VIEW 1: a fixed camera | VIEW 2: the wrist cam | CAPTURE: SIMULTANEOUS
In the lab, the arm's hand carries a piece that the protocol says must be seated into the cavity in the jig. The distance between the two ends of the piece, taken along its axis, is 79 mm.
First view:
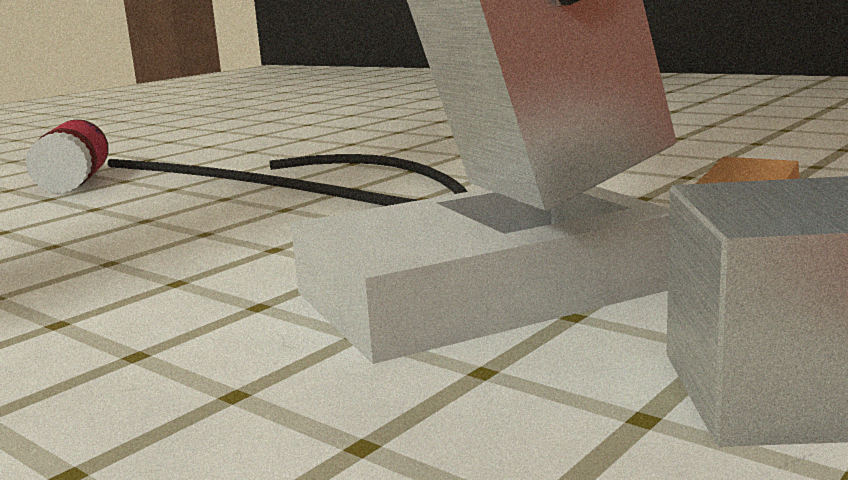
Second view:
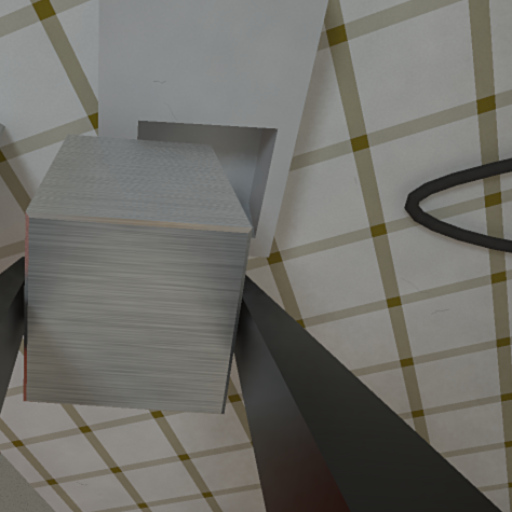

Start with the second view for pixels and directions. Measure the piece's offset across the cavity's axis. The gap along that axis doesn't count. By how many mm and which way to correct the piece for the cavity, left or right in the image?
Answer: 24 mm right

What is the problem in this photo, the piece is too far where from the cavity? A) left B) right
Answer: A

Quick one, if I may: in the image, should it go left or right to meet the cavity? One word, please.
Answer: right

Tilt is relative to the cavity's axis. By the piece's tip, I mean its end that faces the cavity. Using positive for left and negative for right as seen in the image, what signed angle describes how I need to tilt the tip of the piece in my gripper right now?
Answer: -2.6°

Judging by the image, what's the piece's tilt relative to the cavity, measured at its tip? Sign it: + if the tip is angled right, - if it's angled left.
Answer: -2.6°

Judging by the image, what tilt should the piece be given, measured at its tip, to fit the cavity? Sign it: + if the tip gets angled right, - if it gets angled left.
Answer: 2.6°

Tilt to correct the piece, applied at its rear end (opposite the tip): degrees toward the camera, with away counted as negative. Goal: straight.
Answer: -16.4°

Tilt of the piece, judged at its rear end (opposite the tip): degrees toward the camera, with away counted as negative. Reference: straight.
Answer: 16.4°

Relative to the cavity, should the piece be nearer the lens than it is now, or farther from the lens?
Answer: Farther

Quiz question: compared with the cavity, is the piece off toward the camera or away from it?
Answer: Toward it

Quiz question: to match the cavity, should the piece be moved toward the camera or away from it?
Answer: Away from it
